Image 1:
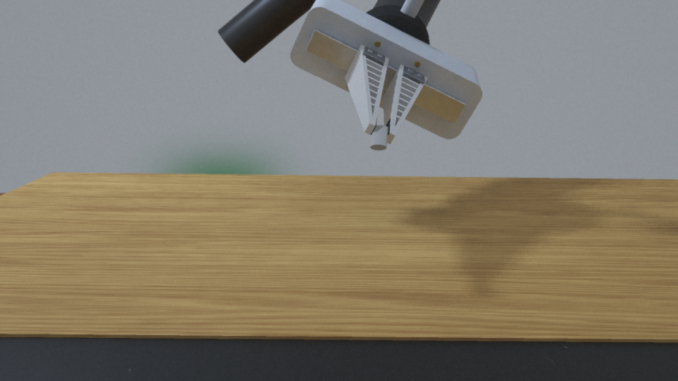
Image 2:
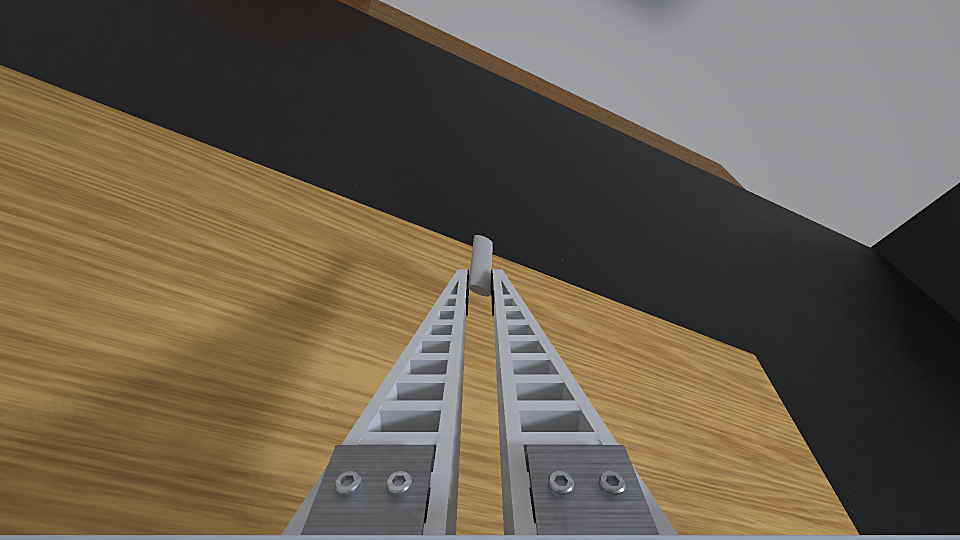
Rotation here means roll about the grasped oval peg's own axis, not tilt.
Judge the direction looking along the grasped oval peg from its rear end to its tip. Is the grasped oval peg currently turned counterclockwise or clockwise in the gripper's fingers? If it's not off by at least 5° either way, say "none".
Clockwise
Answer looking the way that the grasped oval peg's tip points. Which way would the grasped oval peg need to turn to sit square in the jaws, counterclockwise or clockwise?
Counterclockwise
